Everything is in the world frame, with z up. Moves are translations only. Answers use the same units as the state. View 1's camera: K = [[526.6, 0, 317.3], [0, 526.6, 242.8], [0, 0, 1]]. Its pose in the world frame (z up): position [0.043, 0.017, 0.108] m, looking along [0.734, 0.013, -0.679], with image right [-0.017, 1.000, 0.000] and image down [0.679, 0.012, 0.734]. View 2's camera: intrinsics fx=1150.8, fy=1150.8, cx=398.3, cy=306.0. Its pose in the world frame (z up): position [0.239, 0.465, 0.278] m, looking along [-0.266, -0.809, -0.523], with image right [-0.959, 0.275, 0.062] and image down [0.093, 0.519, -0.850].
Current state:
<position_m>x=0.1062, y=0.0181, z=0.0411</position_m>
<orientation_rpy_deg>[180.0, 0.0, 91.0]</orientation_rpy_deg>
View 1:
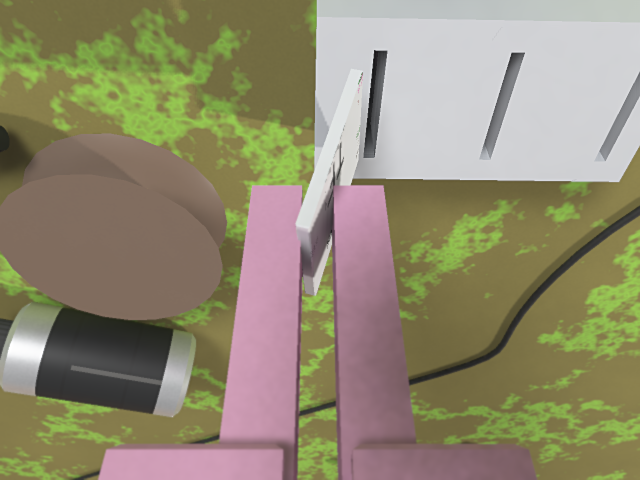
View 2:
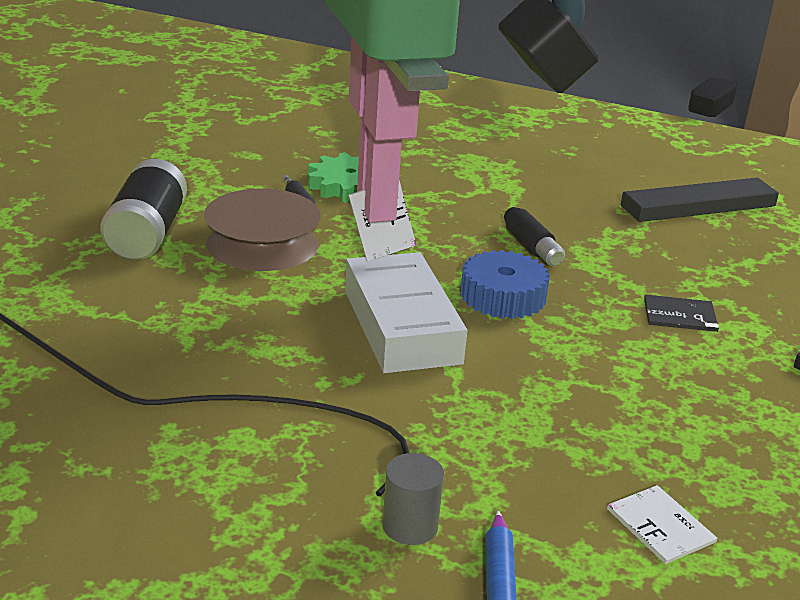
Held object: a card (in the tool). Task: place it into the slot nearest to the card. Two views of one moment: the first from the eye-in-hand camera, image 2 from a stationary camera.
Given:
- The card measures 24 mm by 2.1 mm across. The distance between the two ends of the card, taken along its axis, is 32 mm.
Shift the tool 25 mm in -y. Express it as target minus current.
x=0.0000, y=-0.0250, z=0.0000
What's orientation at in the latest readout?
[180.0, 0.0, 91.0]
